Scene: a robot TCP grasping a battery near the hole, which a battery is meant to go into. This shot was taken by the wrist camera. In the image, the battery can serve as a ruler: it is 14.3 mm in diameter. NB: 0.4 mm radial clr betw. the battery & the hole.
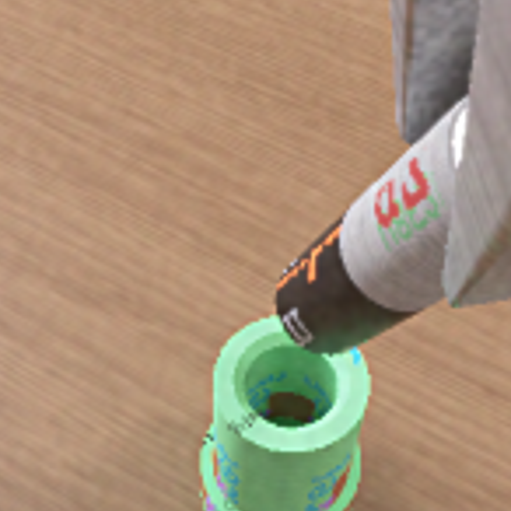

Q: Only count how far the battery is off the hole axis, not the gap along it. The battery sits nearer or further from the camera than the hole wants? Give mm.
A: Nearer, 3 mm.
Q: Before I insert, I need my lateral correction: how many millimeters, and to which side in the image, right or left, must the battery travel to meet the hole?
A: 3 mm, left
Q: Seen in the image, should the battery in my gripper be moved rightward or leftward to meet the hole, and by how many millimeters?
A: Leftward, 3 mm
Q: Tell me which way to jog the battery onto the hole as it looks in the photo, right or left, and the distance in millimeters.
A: Left, 3 millimeters
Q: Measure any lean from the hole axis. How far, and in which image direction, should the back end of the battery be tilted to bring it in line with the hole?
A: 16.5° to the left
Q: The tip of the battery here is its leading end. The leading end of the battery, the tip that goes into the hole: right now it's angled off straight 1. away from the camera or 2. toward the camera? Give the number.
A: 1
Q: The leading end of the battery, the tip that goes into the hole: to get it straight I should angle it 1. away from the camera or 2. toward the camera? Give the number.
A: 2
